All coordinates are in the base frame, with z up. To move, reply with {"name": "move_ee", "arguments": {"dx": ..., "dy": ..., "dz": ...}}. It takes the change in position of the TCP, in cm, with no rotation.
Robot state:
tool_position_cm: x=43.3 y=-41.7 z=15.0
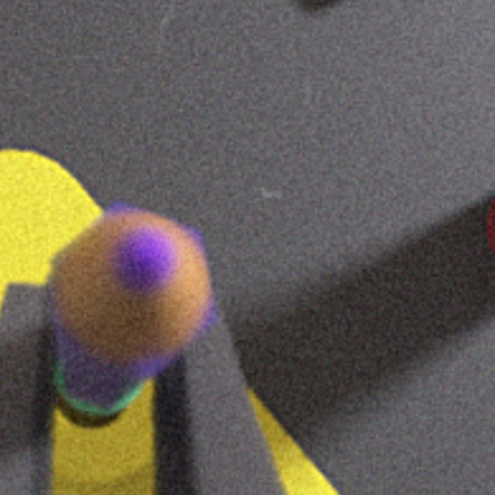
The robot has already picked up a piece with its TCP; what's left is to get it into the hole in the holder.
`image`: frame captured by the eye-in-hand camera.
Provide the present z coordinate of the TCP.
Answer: 15.0

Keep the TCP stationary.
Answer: {"name": "move_ee", "arguments": {"dx": 0.0, "dy": 0.0, "dz": 0.0}}
